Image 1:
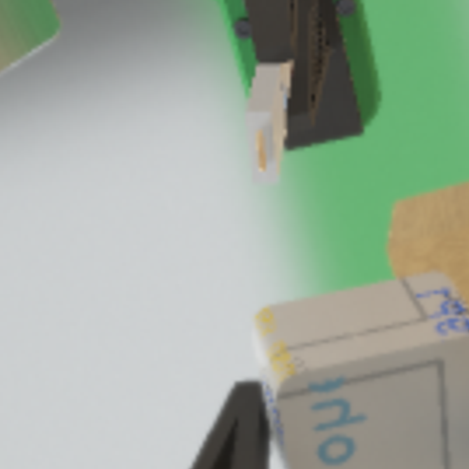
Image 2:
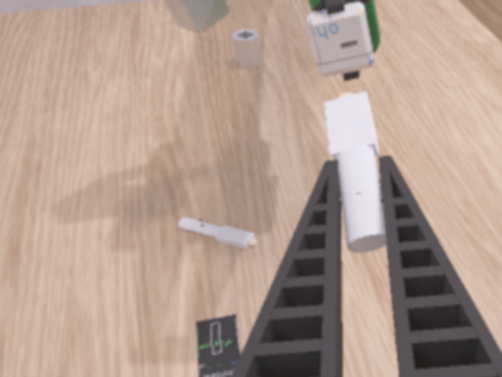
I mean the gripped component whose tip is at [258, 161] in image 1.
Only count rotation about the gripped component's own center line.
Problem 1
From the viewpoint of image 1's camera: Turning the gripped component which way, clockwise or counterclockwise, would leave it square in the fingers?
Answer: counterclockwise
